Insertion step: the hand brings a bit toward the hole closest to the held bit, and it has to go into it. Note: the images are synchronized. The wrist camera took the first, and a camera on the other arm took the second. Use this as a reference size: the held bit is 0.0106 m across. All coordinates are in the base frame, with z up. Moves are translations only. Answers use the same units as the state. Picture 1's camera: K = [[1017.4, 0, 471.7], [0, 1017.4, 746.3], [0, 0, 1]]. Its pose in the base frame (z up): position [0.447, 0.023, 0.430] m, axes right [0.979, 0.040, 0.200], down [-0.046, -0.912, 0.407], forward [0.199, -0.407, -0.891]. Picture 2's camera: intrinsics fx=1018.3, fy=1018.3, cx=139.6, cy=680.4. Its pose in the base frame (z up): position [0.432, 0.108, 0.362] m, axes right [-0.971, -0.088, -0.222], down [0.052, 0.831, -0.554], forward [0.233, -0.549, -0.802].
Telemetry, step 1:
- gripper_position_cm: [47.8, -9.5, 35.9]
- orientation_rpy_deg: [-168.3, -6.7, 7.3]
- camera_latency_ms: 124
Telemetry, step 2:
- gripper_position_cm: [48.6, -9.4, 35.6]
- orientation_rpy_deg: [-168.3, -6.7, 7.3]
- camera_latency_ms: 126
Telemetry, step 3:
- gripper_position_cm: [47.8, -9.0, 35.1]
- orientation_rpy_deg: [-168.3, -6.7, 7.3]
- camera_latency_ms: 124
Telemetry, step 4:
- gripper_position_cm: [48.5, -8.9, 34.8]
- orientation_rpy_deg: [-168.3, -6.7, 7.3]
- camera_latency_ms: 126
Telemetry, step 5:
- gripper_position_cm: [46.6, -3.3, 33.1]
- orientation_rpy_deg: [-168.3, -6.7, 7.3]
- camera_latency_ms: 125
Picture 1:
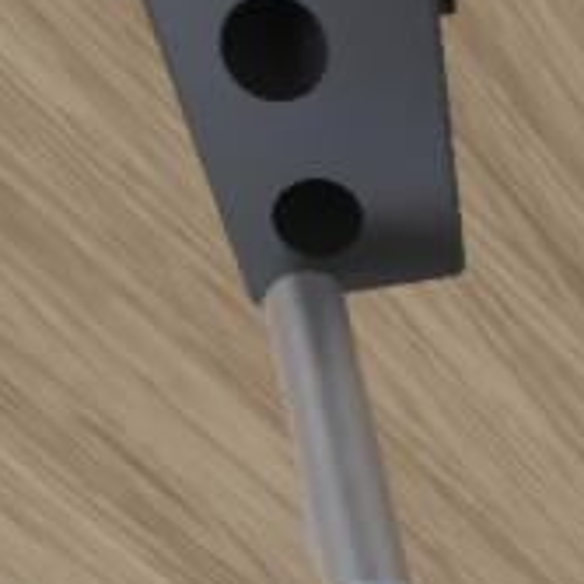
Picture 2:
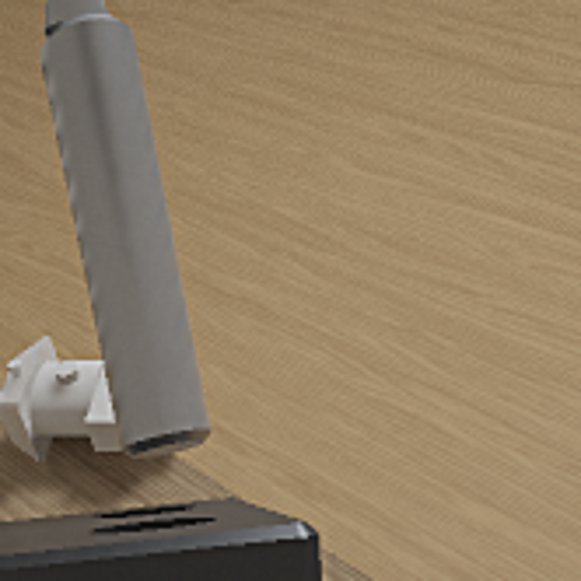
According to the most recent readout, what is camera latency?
125 ms
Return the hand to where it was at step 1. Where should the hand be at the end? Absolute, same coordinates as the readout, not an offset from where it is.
[47.8, -9.5, 35.9]
